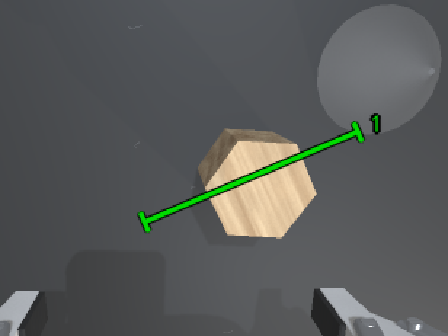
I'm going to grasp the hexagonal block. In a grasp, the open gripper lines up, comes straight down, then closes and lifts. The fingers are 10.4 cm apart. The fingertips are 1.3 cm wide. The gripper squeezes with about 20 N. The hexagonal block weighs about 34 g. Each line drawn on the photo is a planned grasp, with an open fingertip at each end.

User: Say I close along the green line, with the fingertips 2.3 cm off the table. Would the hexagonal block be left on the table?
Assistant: No
